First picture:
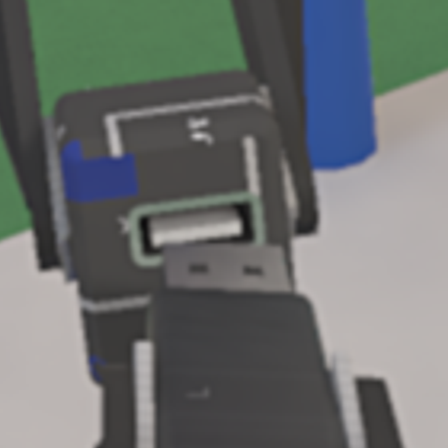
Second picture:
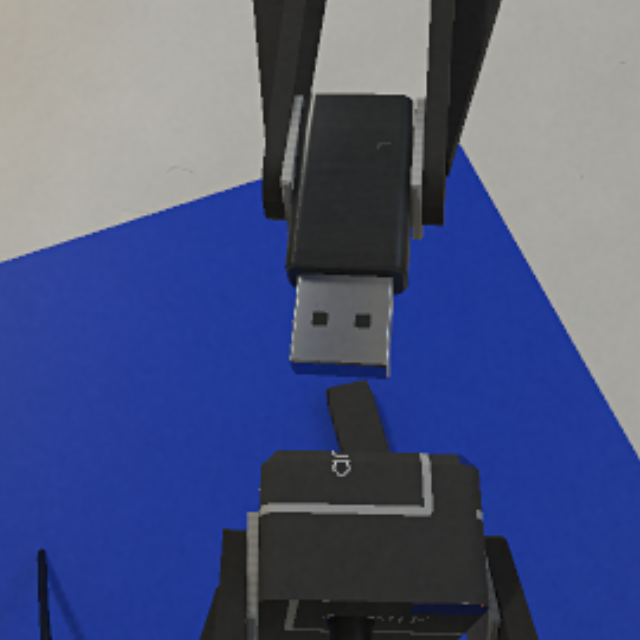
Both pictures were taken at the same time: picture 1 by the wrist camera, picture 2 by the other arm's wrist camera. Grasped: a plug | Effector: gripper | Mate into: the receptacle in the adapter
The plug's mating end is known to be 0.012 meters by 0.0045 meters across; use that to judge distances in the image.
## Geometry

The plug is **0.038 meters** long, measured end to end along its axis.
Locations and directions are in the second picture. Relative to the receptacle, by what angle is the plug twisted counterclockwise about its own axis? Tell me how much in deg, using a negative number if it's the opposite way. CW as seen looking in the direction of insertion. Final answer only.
-8

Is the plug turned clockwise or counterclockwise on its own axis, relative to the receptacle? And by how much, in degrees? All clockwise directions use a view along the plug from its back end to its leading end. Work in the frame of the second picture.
8° clockwise

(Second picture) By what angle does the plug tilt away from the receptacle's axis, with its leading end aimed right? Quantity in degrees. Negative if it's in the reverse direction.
-5

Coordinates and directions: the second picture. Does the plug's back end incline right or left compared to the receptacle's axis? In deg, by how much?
5° right

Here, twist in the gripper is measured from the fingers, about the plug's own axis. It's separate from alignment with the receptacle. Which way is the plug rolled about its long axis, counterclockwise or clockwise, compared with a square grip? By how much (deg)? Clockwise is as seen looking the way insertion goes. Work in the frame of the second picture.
0°
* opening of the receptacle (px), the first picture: (196, 229)
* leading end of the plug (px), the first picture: (221, 262)
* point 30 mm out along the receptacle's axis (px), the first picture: (243, 378)
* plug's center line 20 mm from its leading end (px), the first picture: (235, 371)
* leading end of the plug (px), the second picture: (339, 370)
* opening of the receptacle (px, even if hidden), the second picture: (347, 475)
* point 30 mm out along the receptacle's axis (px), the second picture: (343, 246)
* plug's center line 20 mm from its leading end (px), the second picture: (350, 225)
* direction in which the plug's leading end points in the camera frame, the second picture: [-0.11, 0.85, -0.52]
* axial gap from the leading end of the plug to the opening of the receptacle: 12.2 mm
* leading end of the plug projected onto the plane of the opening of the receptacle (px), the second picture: (340, 470)
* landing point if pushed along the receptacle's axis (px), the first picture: (203, 210)

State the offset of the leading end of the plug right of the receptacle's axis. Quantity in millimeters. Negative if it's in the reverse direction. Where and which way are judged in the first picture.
+1.3
